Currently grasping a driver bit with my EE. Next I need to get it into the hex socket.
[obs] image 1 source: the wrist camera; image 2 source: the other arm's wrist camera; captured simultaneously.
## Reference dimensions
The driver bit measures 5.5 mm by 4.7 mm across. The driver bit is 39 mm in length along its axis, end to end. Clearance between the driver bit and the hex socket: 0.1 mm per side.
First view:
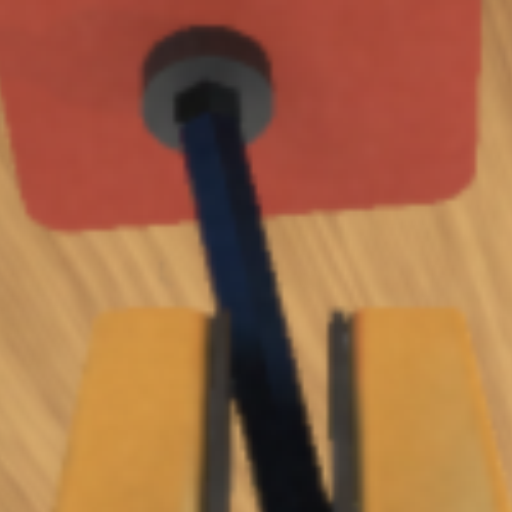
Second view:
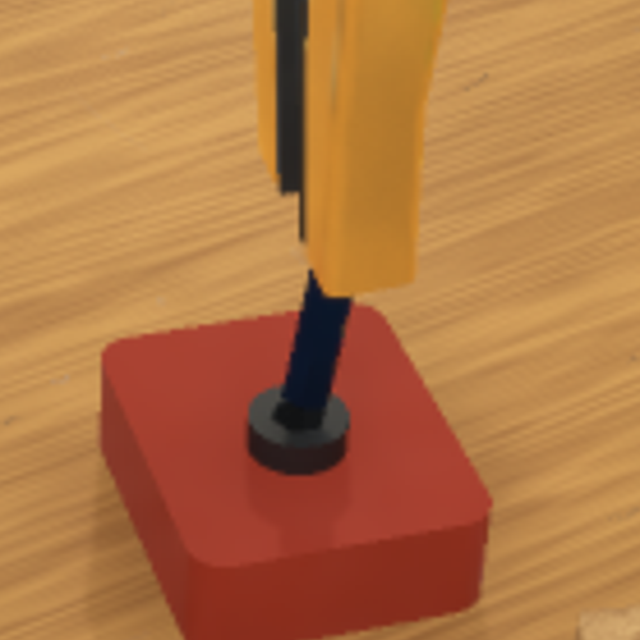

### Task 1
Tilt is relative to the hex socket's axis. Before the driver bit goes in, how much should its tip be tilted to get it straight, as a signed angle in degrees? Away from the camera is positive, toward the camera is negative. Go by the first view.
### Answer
+11.2°
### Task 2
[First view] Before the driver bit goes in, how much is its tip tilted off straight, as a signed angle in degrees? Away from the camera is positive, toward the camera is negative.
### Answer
-11.2°
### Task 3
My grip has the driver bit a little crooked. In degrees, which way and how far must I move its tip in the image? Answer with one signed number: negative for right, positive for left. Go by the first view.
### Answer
-7.7°
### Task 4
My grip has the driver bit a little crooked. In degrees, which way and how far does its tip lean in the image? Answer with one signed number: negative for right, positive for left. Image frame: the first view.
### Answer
7.7°
